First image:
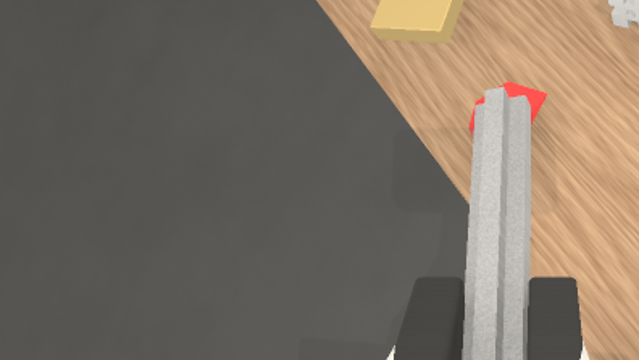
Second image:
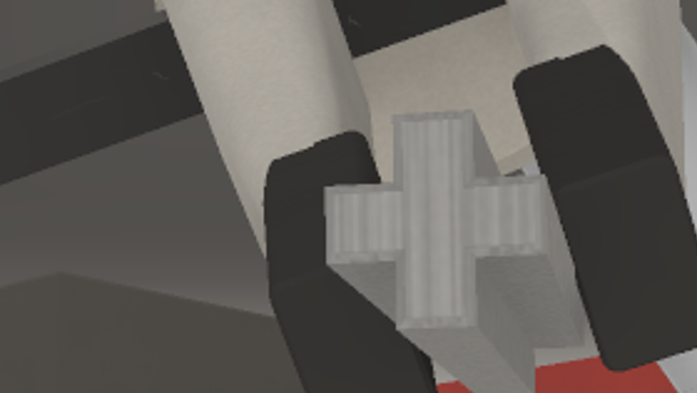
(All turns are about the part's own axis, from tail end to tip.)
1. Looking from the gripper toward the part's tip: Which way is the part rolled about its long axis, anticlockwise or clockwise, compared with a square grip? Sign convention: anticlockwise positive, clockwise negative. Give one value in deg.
16

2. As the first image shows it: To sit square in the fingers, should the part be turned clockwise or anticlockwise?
clockwise
